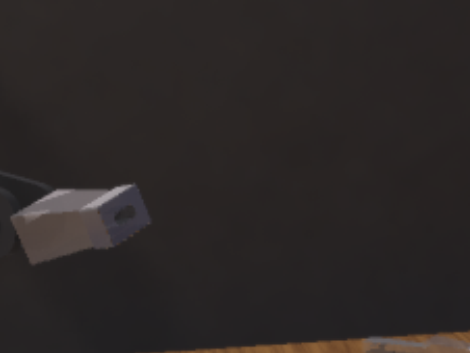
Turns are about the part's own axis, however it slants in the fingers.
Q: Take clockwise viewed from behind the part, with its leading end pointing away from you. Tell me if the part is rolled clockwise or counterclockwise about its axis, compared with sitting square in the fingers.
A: clockwise
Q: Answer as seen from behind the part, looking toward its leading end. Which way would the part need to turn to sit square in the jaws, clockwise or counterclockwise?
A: counterclockwise
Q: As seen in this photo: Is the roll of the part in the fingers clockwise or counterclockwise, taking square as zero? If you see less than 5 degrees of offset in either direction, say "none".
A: counterclockwise
